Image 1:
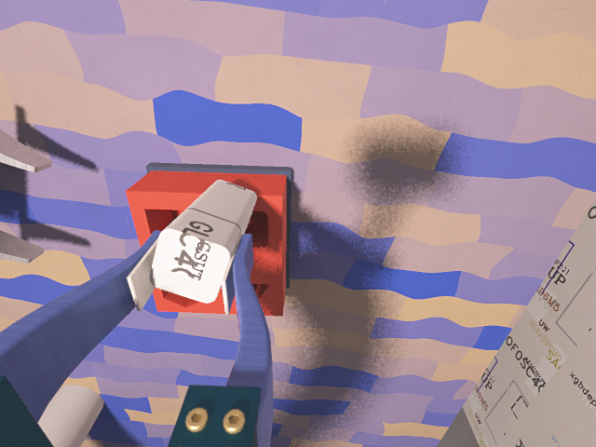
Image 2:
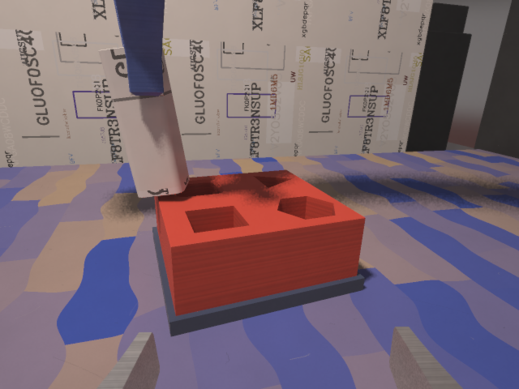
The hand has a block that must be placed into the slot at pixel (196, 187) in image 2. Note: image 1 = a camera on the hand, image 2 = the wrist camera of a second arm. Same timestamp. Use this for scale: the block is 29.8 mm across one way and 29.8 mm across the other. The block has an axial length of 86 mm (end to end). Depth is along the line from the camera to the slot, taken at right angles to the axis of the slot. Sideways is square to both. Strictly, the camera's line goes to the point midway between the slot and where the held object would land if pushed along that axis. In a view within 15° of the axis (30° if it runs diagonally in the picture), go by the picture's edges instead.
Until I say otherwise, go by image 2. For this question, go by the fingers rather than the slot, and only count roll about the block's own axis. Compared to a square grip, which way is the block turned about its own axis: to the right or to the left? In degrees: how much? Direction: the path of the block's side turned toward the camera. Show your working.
Across its tip, its midline runs from (143, 190) to (187, 185)
Square in the fingers, that would run from (142, 192) to (187, 182)
So it's rolled about 19° to the left
Answer: 19° left

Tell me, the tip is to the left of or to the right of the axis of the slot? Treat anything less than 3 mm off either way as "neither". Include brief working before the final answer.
Tip at (165, 187), slot at (196, 187)
Gap along the axis ≈ 4.8 mm
Pushed straight in, it lands at (165, 194)
Its miss has a component of 31.3 px to the left
Scale that way ≈ 1.47 px/mm
Offset = 31.3 / 1.47 = 21.3 mm
Answer: left

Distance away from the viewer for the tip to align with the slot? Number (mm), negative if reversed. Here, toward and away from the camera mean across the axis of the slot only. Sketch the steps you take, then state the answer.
Image 2: tip at (165, 187), slot at (196, 187)
Image 1: tip at (231, 205), slot at (246, 230)
Let g be the gap along the axis, d the offset away from image 2's camera, and s the offset to the right in image 2
s ≈ -21.2 mm
In image 2 it looks 0.6 mm out along the axis: 0.95 g + 0.32 d + 0.01 s = 0.6
In image 1 it looks -15.3 mm across the axis (right is positive): 0.98 d + 0.2 s = -15.3
Solving: g = 4.7 mm, d = -11.3 mm
Answer: 11.3

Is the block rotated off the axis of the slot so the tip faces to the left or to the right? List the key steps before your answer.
Tip at (165, 187)
50 mm back along its center line: (147, 111)
If it were straight, that would be at (159, 110)
The difference has a component of 12.5 px to the left
At about 1.7 px/mm, that's 12.5 / 1.7 = 7.4 mm
Its rear end leans asin(7.4 / 50) = 9° that way, so its tip points to the right
Answer: right

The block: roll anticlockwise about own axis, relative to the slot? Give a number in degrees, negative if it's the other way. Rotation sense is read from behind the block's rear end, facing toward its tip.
-19

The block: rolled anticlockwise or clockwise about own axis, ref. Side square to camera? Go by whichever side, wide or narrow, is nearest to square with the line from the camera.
clockwise
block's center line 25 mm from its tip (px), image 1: (222, 218)
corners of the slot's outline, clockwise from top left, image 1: (223, 211), (267, 212), (268, 249), (227, 247)
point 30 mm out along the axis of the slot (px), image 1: (238, 254)
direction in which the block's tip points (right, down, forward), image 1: [0.01, -0.36, 0.93]
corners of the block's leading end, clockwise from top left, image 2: (149, 182), (190, 177), (183, 193), (136, 198)
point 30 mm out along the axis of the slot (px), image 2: (195, 146)
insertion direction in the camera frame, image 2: [-0.03, 0.94, 0.34]
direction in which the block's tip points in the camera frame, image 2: [0.11, 0.92, 0.37]
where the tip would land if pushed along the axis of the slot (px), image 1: (232, 202)
